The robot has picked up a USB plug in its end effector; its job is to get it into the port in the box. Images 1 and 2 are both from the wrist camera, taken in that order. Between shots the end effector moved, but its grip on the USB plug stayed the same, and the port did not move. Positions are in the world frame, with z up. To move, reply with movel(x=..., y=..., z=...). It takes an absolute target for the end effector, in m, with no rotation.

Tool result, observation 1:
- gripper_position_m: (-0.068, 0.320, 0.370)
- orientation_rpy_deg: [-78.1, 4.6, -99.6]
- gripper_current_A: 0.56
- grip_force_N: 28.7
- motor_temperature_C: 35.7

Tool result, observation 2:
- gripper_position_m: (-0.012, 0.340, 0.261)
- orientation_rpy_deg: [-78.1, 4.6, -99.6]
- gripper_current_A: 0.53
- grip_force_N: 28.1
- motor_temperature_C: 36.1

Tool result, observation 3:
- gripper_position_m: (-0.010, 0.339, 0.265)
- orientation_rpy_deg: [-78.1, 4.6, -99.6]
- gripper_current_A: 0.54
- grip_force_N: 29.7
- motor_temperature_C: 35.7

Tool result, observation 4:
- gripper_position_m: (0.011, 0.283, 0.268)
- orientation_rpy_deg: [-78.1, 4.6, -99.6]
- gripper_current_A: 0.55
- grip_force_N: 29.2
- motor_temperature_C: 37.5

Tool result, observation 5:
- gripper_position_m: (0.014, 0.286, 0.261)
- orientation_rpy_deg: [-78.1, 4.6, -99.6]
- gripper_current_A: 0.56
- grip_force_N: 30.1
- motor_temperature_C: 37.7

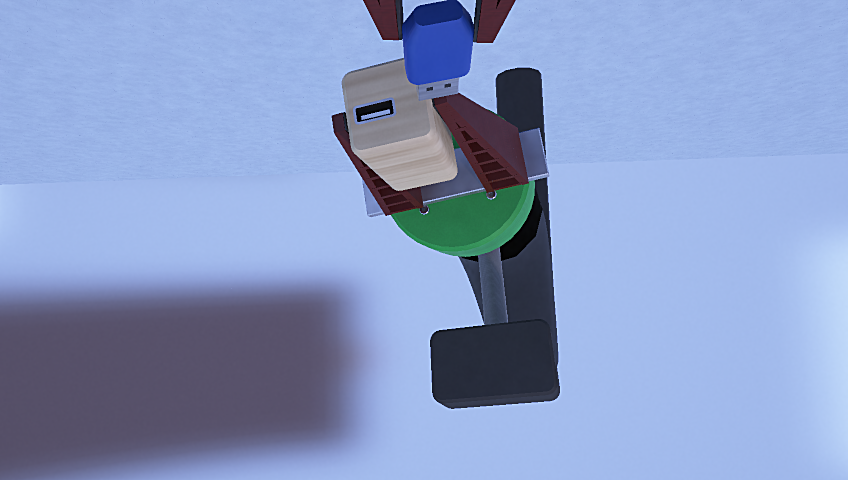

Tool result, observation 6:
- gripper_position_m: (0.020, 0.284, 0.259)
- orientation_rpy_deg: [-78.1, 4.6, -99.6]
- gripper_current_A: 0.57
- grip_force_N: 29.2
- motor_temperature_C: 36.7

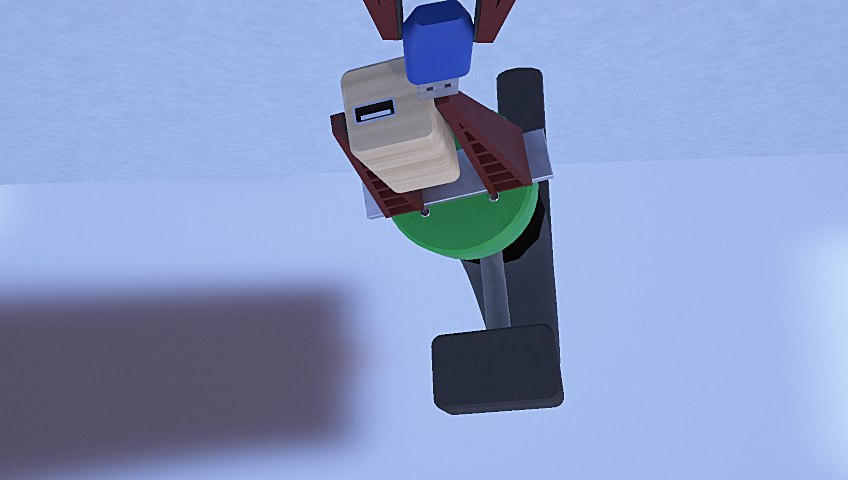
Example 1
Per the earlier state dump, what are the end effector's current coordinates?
(0.020, 0.284, 0.259)

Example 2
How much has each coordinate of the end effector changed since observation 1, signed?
(0.088, -0.036, -0.111)

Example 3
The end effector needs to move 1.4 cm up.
movel(x=0.020, y=0.284, z=0.273)

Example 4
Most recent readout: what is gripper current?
0.57 A
